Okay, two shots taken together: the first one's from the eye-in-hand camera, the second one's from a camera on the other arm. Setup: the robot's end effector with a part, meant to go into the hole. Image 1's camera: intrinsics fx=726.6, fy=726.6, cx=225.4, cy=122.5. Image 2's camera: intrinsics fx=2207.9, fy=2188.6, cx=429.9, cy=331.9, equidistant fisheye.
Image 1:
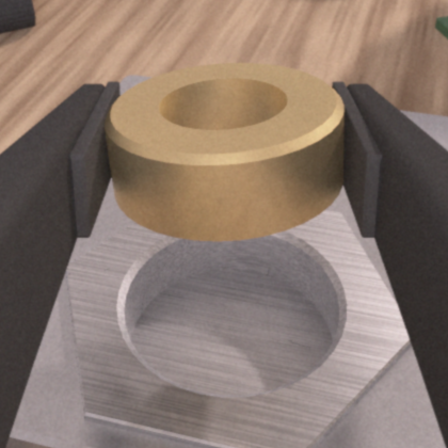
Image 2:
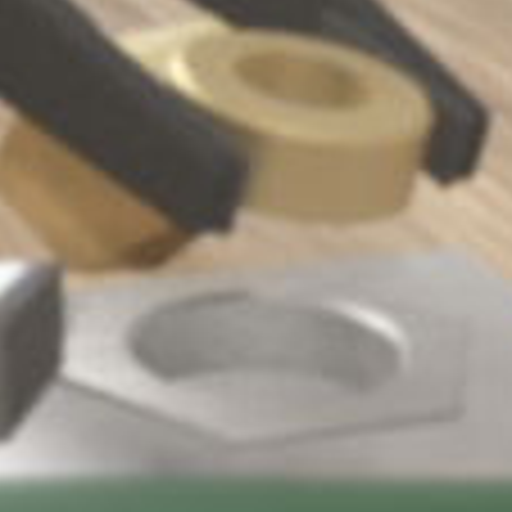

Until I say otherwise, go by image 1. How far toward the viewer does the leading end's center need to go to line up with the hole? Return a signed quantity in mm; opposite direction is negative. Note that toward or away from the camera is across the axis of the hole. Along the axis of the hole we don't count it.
1.1
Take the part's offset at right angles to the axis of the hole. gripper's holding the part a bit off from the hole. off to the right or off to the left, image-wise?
to the left
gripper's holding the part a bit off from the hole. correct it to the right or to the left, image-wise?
to the right
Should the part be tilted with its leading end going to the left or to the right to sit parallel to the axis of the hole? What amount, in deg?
Left, 4°
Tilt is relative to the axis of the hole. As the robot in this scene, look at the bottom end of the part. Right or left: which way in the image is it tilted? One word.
right
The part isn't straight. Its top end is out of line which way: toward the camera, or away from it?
away
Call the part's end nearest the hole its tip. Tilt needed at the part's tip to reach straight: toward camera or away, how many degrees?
Away, 9°
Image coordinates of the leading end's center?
(228, 176)
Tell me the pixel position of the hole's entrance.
(231, 297)
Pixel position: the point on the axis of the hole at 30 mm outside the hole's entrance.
(232, 177)
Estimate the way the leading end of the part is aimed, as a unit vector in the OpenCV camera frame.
[0.06, 0.91, 0.42]
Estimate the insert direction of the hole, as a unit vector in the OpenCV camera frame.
[0.00, 0.83, 0.56]
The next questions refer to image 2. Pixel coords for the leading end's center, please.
(284, 165)
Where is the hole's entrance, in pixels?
(267, 343)
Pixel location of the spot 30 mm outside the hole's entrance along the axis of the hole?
(276, 161)
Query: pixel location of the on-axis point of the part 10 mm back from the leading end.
(298, 105)
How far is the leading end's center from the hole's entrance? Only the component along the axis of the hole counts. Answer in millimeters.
29.5 mm
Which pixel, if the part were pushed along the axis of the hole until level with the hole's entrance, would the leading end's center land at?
(275, 344)
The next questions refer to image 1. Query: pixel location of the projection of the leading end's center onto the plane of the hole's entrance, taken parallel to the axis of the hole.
(228, 293)
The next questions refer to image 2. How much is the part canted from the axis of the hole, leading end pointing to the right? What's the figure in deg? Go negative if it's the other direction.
-9
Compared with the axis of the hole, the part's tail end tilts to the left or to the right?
Right
